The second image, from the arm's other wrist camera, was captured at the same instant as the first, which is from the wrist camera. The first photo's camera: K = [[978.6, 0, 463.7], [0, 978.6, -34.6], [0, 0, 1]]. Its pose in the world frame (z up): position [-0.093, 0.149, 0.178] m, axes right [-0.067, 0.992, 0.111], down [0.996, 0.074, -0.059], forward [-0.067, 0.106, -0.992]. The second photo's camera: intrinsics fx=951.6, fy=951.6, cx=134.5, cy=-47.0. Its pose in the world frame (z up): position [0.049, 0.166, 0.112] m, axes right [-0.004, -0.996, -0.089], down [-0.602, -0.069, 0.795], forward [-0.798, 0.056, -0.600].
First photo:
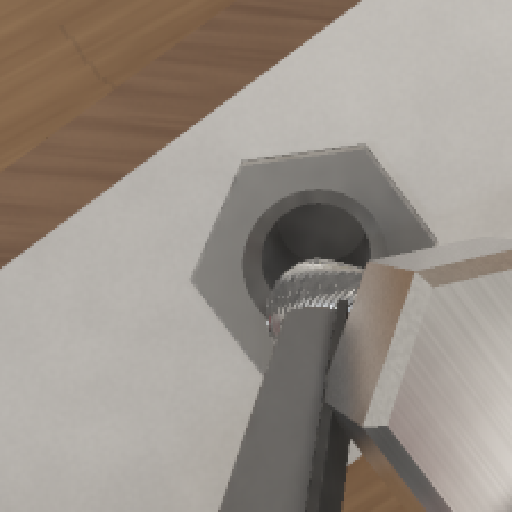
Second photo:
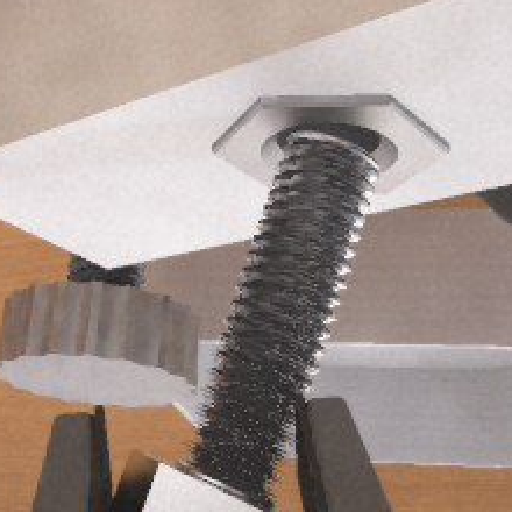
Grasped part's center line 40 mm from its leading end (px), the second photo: (221, 498)
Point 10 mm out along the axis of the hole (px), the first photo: (312, 283)
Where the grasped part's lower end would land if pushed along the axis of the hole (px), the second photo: (333, 136)
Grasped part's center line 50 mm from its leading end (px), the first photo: (502, 387)
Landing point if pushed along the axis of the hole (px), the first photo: (313, 305)
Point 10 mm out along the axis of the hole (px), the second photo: (331, 230)
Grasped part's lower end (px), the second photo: (334, 151)

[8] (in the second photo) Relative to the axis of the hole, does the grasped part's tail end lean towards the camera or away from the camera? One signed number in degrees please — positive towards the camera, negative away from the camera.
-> -7

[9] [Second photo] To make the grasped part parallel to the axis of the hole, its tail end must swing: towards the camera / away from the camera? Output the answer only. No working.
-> Towards

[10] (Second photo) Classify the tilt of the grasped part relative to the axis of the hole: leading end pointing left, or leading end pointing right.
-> Right

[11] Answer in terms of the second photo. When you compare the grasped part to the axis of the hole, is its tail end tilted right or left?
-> Left
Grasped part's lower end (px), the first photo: (313, 310)
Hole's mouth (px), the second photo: (328, 154)

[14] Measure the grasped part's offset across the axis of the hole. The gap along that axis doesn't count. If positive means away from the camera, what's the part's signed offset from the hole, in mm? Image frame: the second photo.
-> -5 mm
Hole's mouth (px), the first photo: (315, 261)
